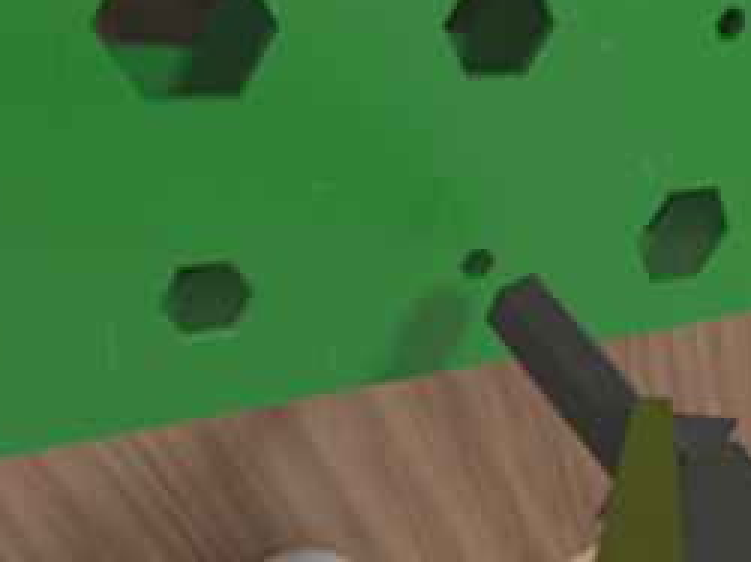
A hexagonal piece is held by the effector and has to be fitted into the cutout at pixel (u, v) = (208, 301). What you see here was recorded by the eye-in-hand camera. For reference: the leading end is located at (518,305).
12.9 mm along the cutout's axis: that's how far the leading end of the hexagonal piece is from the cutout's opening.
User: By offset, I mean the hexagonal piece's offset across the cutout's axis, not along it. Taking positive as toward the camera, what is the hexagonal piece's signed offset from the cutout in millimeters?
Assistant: -18.6 mm
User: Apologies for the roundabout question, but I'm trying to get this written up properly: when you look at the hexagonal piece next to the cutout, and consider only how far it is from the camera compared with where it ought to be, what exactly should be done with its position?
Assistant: Move it closer to the camera
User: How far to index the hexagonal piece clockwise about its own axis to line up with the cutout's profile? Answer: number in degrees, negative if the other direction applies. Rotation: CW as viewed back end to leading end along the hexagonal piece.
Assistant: 16
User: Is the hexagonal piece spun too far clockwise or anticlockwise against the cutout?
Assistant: anticlockwise
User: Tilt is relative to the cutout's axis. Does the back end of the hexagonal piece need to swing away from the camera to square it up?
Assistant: No
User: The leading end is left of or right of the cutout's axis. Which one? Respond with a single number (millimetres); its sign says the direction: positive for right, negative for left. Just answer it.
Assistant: 31.3
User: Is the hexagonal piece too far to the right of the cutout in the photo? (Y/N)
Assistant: Y
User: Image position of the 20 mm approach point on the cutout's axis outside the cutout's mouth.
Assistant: (264,392)
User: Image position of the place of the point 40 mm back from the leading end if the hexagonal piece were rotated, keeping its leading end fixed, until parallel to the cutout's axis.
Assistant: (682,484)
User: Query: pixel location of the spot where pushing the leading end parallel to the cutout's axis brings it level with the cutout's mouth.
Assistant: (475,258)
